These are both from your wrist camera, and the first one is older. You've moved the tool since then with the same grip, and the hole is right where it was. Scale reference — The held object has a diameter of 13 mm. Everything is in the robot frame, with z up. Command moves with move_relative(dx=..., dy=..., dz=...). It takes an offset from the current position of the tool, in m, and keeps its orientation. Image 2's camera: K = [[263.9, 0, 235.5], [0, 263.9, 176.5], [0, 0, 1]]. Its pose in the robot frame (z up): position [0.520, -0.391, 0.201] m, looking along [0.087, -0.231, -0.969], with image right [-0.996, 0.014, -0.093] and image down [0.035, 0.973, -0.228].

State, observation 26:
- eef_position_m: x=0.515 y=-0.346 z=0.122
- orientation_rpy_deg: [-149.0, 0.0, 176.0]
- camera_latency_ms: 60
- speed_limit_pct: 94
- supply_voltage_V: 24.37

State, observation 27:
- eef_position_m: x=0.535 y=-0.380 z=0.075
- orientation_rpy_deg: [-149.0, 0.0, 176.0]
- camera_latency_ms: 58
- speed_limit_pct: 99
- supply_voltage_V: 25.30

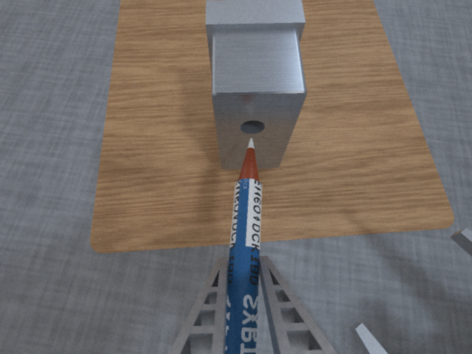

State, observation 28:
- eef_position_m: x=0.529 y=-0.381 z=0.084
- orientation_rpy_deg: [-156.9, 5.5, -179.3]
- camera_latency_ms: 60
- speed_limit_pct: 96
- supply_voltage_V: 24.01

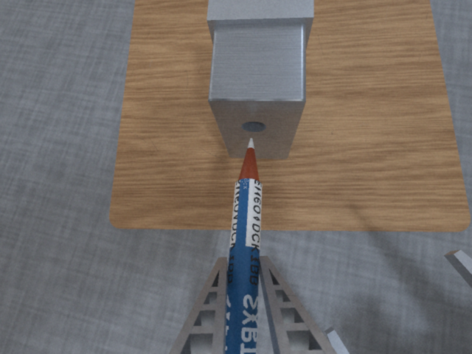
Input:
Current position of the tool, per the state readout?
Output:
x=0.529 y=-0.381 z=0.084
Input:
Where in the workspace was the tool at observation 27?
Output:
x=0.535 y=-0.380 z=0.075
